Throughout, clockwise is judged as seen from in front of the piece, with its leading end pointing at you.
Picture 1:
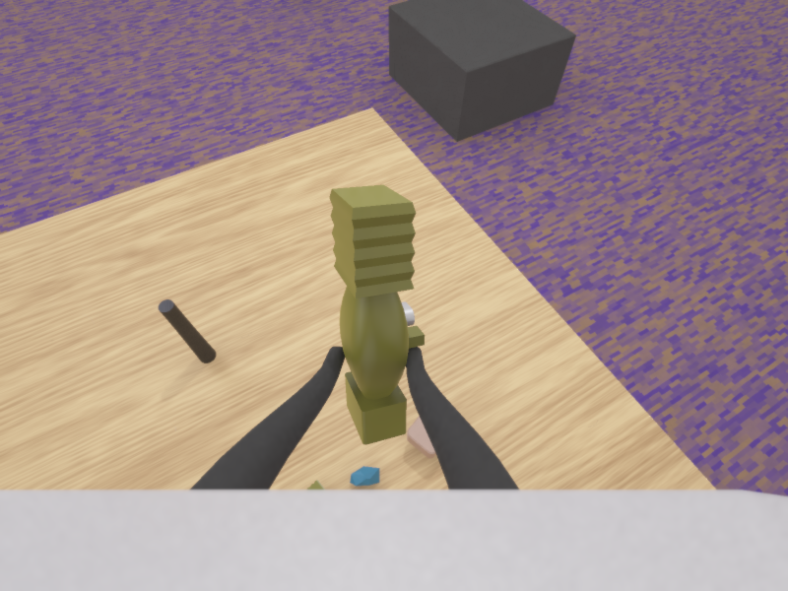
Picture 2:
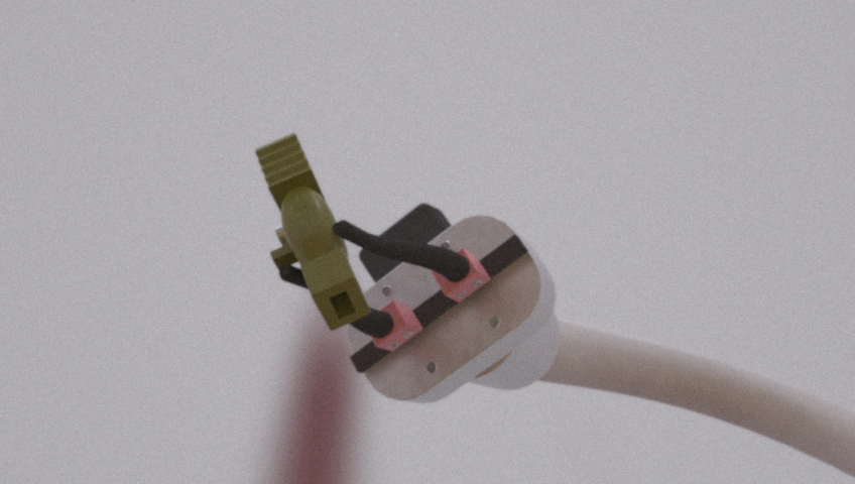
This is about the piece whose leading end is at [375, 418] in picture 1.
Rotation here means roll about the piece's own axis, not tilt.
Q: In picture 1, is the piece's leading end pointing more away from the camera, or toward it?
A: Away
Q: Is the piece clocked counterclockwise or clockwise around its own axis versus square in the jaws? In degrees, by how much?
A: Clockwise, 21°
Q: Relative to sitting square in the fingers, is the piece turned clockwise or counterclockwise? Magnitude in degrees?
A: Clockwise, 21°
